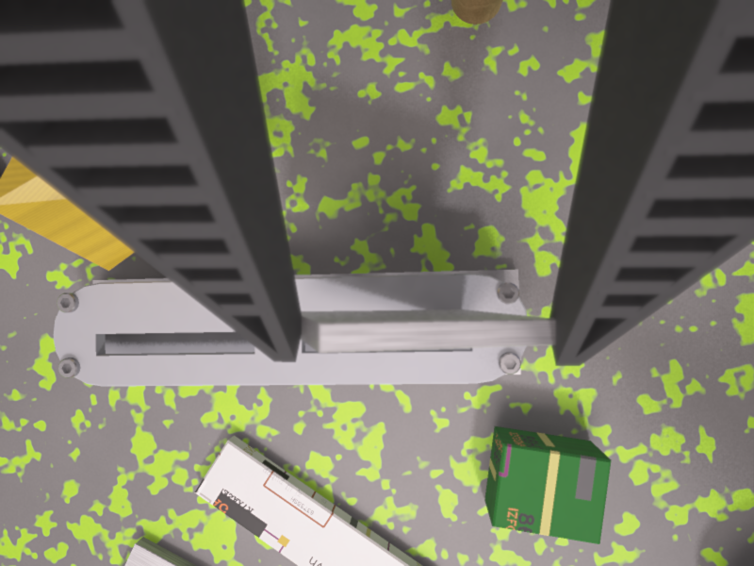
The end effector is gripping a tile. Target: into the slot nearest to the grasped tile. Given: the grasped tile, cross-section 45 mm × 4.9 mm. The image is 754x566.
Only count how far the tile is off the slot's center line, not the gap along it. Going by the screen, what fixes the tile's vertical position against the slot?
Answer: Bring it lower
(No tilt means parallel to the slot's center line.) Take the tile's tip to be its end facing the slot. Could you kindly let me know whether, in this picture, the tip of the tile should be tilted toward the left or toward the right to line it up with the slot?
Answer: The tip should be tilted toward the right.
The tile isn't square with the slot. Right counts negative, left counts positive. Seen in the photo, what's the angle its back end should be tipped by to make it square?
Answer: 21°
